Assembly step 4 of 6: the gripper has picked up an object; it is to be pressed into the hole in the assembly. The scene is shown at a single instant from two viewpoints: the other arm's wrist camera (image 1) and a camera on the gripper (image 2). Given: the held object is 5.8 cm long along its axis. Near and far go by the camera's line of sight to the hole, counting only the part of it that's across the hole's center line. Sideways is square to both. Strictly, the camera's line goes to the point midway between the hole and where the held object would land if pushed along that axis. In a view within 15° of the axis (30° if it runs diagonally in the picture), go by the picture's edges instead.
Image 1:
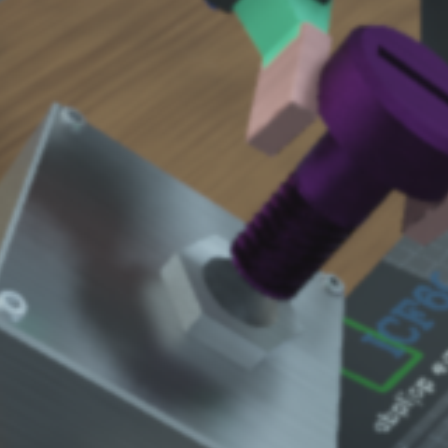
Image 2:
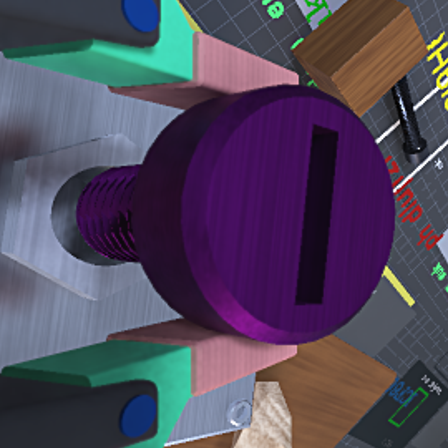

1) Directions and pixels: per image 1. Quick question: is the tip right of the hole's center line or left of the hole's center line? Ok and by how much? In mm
0 mm
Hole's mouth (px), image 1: (241, 291)
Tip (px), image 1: (262, 270)
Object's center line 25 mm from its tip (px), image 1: (329, 195)
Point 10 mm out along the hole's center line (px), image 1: (266, 263)
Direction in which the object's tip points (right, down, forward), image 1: [-0.55, 0.57, 0.61]
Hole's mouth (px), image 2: (110, 215)
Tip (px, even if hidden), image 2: (128, 213)
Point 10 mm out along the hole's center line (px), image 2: (133, 216)
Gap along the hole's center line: 8 mm
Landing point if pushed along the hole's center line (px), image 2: (110, 213)
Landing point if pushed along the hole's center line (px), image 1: (242, 292)
